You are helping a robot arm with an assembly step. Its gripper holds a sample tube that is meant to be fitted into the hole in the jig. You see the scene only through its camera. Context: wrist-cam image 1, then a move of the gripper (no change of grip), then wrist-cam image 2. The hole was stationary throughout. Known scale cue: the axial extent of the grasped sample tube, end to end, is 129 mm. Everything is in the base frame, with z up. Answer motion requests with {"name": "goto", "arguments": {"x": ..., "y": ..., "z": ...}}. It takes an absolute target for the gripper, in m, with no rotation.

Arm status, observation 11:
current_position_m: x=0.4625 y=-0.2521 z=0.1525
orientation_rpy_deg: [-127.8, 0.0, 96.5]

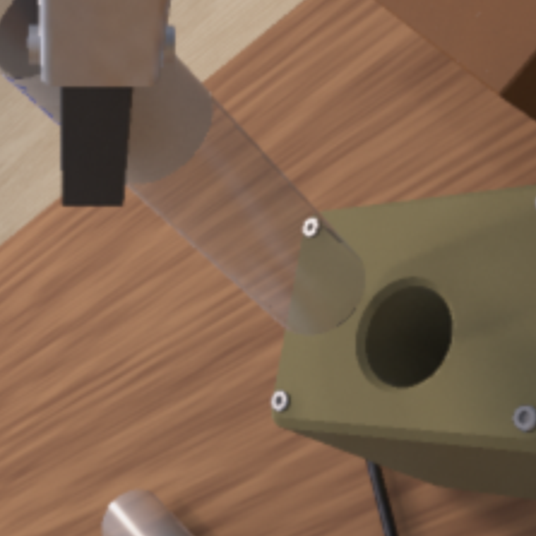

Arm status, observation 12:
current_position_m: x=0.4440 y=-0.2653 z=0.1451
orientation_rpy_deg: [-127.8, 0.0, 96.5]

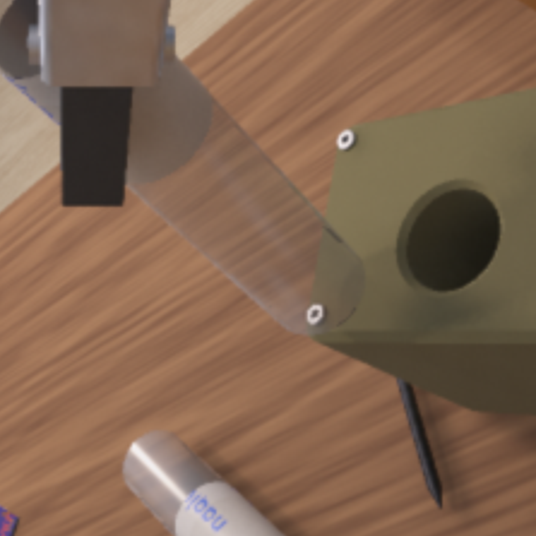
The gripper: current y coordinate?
-0.2653
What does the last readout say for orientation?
[-127.8, 0.0, 96.5]
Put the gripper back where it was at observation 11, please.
{"name": "goto", "arguments": {"x": 0.4625, "y": -0.2521, "z": 0.1525}}
